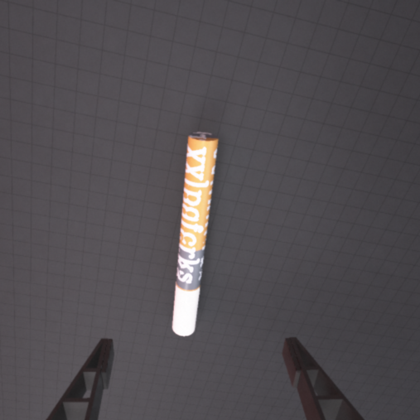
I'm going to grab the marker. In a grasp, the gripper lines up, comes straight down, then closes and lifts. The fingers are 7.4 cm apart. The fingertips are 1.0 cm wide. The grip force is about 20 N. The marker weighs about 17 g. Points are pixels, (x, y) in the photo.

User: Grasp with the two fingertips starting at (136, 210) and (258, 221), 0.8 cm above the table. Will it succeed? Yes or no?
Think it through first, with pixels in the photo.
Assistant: Way in: clear.
The fingers overlap it by 0.8 cm from their tips.
Width at the pads: 1.5 cm
Once gripped, the pads press on it about 5° from head-on.
Weight: about 17 g
Center of mass: (191, 246), 2.2 cm horizontally from the middle of where it's gripped
The pads can hold that.
Answer: Yes
